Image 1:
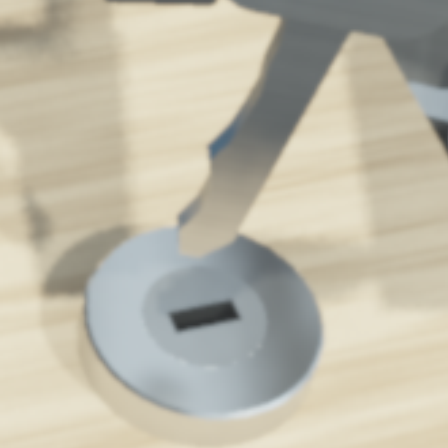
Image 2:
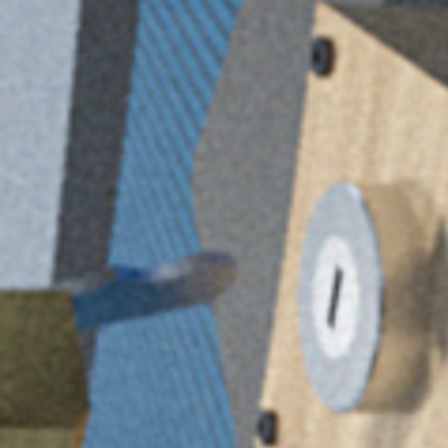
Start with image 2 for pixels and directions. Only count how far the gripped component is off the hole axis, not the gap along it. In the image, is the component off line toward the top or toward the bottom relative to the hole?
Toward the top
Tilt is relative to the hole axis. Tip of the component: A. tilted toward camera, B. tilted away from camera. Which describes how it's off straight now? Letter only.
A
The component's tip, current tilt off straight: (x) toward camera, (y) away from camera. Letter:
x
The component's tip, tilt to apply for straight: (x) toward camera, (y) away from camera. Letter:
y
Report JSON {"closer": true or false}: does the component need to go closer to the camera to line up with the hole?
{"closer": false}
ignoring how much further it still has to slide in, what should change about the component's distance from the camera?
make it farther
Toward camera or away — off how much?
2 mm toward the camera.
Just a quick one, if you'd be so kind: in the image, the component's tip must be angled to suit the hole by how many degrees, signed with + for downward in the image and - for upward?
+12°
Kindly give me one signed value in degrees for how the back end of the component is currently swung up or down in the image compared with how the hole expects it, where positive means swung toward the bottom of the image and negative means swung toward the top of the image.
+12°
